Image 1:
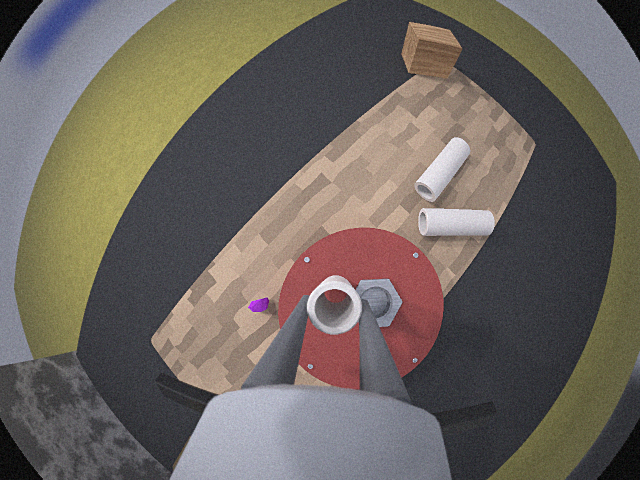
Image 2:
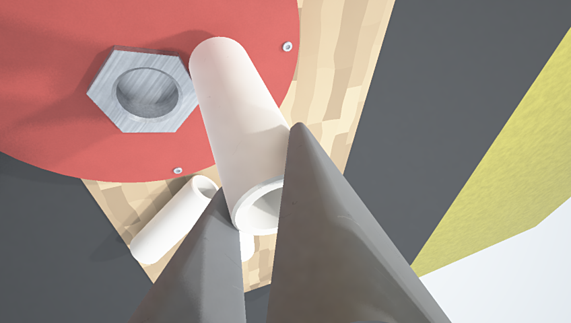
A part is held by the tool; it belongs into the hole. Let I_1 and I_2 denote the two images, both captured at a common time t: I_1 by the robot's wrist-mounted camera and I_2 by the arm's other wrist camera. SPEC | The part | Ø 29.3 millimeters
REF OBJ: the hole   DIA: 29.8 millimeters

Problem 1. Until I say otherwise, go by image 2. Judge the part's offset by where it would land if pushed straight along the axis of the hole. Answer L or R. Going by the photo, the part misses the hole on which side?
R
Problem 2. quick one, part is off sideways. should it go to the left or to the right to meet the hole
to the left
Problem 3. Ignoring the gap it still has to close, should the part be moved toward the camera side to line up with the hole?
No
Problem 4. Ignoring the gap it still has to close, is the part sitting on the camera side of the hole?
Yes
